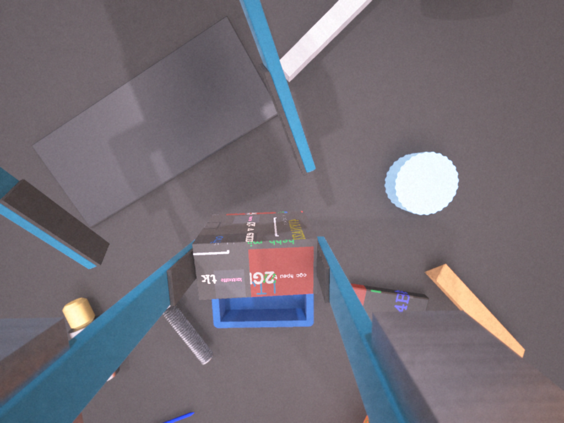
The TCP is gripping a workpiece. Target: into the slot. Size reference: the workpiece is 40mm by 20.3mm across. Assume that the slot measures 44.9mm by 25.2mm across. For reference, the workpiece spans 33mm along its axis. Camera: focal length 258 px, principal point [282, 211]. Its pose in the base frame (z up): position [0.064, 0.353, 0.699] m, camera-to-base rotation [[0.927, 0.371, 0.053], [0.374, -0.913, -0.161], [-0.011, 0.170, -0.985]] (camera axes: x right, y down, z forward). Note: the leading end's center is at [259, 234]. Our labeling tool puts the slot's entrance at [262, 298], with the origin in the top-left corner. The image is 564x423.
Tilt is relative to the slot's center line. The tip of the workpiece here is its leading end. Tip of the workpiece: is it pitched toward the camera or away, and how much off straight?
Toward, 5°

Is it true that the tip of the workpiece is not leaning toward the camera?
No

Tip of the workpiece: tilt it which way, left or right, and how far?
5° to the right

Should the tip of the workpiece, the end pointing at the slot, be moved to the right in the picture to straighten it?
Yes

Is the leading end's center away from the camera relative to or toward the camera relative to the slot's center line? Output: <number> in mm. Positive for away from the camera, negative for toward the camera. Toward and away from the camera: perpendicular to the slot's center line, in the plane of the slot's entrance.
-35.5

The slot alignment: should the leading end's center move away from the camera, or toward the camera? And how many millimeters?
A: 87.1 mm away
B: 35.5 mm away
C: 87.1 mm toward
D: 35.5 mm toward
B

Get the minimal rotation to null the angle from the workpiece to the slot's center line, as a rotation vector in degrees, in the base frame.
[-4, -6, 0]

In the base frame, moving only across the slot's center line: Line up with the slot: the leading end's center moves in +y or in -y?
-y

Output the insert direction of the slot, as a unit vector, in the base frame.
[0.00, 0.00, -1.00]
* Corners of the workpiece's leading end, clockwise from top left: [213, 214], [303, 210], [303, 252], [217, 256]
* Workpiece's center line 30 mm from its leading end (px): [257, 265]
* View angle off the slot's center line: 29°
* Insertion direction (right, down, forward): [0.01, -0.17, 0.99]
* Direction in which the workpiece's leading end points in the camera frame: [-0.06, -0.27, 0.96]
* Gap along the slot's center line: 9.0 mm
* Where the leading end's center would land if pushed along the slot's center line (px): [261, 229]
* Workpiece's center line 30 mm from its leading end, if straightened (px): [251, 256]
